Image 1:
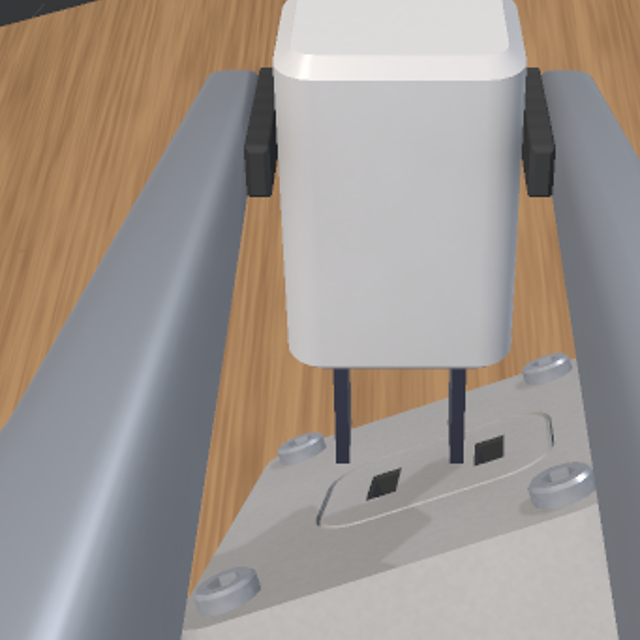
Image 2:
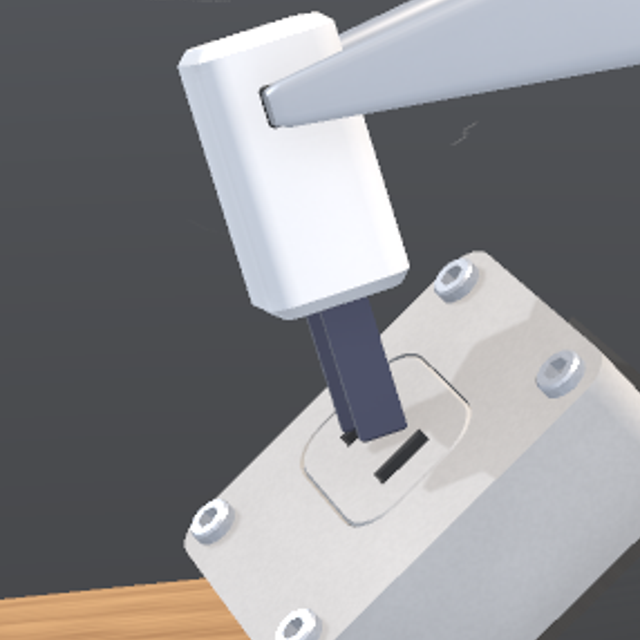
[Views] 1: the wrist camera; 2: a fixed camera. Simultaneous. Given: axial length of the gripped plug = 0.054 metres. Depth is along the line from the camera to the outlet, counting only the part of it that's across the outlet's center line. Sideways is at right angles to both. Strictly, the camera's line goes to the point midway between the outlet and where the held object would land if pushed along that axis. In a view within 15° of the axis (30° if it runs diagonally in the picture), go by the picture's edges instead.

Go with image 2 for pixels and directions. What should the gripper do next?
Swing the gripped plug's back end 28° down in the image and 21° towards the camera, pivoting on its tip. Move the gripped plug 3 mm away from the camera. Then slide it straight in.
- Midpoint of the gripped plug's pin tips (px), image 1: [399, 445]
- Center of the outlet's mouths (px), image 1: [436, 467]
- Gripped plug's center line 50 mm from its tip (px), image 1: [399, 55]
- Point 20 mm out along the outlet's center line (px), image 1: [378, 301]
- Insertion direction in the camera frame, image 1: [0.33, 0.94, 0.01]
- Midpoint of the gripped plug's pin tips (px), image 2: [374, 430]
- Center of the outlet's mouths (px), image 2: [383, 438]
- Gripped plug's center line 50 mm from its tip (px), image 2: [259, 61]
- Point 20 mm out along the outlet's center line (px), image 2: [288, 344]
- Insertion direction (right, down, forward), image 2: [0.64, 0.62, 0.45]
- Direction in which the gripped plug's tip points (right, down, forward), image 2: [0.30, 0.95, 0.09]
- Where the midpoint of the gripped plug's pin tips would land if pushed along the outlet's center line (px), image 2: [391, 447]
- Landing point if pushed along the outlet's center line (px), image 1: [410, 475]
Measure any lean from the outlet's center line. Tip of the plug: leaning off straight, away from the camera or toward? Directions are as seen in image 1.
Away
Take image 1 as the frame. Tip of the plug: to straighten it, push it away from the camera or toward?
Toward
